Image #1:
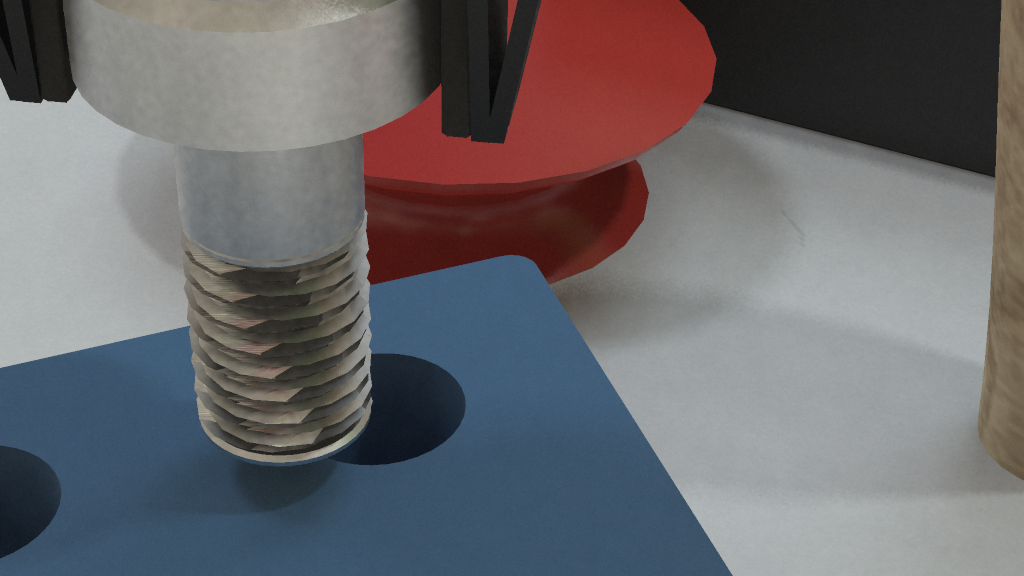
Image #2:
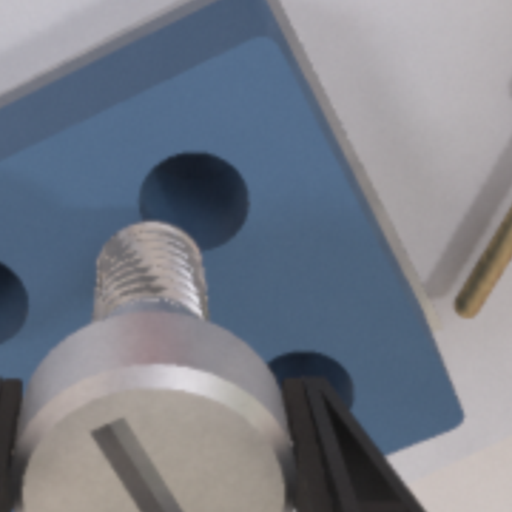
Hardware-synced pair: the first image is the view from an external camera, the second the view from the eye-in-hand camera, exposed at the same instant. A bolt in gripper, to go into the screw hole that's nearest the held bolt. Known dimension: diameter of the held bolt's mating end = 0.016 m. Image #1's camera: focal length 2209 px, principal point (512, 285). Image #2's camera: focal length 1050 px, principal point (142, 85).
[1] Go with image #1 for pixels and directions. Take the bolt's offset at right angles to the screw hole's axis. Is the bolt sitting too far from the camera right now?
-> No

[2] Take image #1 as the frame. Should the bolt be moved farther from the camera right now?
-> Yes

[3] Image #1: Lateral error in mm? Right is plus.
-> -8.4 mm

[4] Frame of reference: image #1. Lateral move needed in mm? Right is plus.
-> 8.4 mm

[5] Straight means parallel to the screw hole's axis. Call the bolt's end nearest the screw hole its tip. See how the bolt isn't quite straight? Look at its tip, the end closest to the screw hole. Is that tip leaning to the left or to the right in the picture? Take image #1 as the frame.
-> Left

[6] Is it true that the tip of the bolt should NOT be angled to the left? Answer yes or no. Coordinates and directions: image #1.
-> yes
